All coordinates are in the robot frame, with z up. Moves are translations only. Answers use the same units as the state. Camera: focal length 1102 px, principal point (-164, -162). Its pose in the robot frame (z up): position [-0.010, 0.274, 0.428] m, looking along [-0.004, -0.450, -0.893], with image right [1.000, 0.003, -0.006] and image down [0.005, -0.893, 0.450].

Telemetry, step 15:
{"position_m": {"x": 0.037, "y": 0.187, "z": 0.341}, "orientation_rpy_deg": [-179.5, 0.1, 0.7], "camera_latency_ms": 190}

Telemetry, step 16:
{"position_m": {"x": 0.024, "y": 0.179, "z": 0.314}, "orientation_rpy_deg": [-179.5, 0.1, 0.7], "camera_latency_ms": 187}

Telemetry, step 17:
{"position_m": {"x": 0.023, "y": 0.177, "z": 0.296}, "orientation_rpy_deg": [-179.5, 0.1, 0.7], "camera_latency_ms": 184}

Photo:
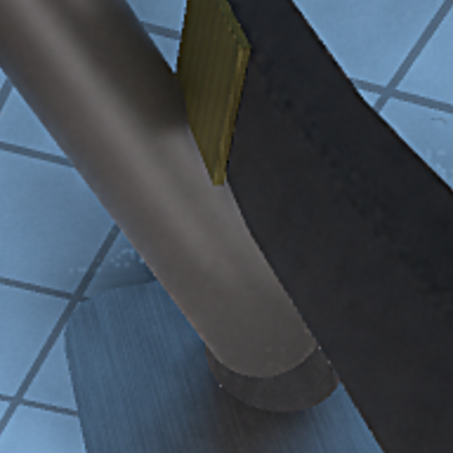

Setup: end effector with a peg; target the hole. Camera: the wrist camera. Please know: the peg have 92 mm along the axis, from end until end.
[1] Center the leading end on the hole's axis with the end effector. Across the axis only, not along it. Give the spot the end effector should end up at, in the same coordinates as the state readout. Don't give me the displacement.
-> {"x": 0.023, "y": 0.177, "z": 0.297}
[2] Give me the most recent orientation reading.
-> [-179.5, 0.1, 0.7]
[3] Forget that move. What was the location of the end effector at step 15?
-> {"x": 0.037, "y": 0.187, "z": 0.341}
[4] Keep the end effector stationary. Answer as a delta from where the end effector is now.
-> {"x": 0.000, "y": 0.000, "z": 0.000}
